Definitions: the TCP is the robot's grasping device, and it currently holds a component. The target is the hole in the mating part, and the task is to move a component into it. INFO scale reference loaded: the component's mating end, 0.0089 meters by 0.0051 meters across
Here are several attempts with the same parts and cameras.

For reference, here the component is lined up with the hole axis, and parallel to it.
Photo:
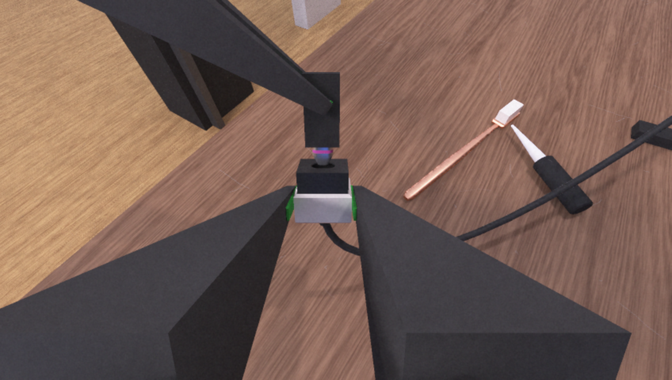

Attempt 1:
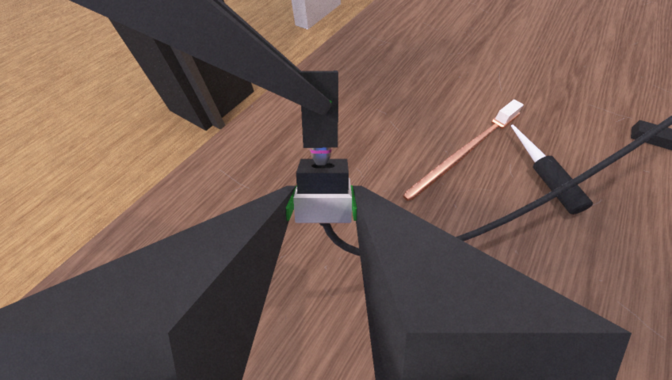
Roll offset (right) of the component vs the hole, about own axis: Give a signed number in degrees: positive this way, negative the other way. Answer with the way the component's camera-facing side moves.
+2
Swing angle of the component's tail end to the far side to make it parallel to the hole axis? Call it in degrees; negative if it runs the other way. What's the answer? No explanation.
+1

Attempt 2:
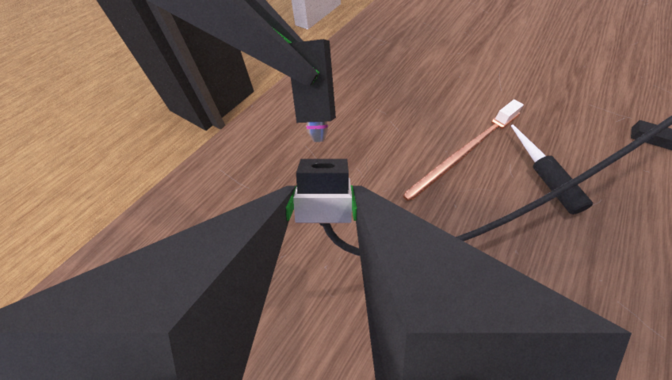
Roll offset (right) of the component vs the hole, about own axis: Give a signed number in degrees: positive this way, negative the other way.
-14
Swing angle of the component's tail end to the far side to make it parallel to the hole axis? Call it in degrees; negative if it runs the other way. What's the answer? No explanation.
-4

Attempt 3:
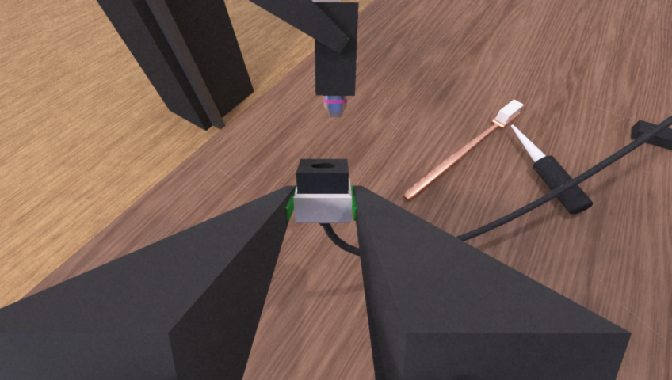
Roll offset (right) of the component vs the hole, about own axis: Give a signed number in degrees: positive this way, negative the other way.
0
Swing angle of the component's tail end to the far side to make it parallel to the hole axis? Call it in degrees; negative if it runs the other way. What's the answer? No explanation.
+2
